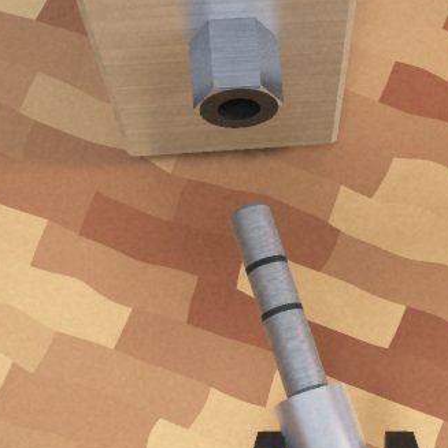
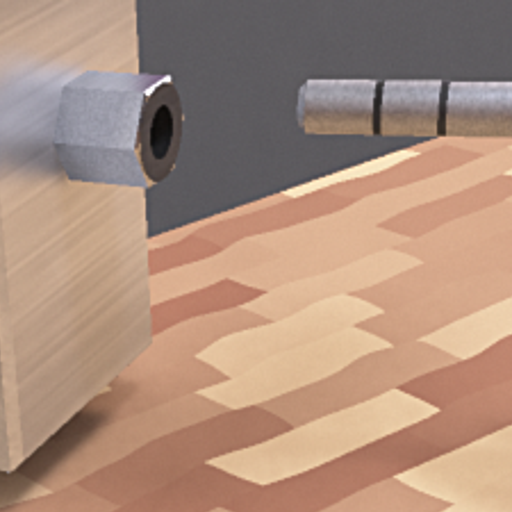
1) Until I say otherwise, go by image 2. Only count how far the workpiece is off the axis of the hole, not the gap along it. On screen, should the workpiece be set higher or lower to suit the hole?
lower
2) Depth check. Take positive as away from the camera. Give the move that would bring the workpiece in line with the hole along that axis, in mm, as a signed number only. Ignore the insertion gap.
+1
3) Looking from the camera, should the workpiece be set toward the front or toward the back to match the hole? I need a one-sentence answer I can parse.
It should be set toward the back.
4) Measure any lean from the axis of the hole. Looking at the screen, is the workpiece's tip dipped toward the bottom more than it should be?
Yes
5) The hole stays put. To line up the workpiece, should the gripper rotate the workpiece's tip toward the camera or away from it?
Rotate the tip 12.6° away from the camera.
